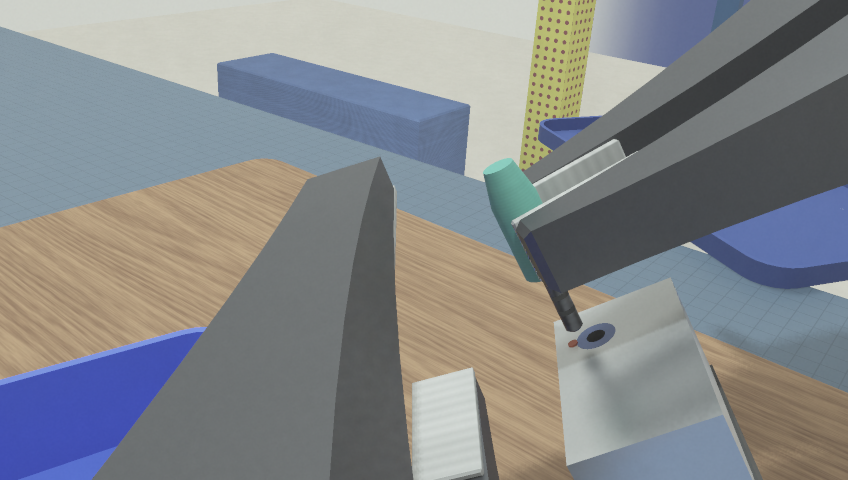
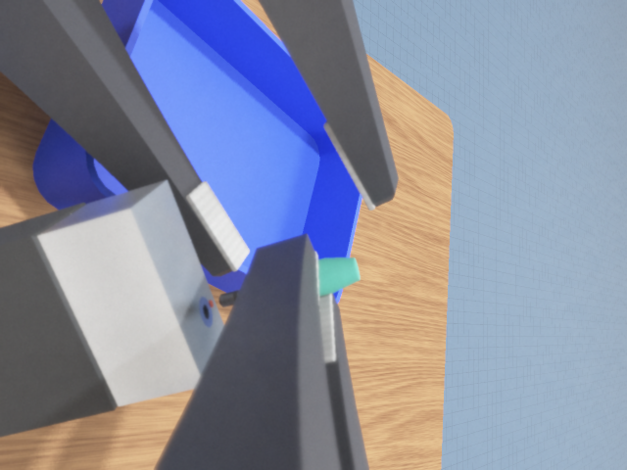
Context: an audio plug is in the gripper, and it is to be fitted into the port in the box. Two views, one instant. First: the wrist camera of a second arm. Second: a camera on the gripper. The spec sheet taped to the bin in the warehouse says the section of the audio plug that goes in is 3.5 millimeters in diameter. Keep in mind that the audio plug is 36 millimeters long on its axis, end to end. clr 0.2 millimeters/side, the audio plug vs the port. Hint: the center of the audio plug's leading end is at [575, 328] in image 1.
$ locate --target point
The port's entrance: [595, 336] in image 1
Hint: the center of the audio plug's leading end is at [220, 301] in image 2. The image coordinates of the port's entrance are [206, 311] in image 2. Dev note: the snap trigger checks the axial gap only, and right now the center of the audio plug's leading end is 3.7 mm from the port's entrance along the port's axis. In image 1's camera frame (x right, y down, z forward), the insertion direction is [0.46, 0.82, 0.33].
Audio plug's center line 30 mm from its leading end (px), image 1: [512, 196]
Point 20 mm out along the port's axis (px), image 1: [554, 252]
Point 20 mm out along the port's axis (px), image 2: [280, 292]
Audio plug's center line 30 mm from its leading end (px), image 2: [332, 274]
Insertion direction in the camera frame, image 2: [-0.95, 0.26, 0.16]
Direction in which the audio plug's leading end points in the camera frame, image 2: [-0.95, 0.24, 0.18]
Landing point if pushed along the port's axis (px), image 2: [207, 304]
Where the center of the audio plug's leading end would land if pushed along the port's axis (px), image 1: [582, 343]

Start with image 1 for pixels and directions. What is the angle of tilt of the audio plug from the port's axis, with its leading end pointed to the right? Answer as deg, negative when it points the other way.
-1.1
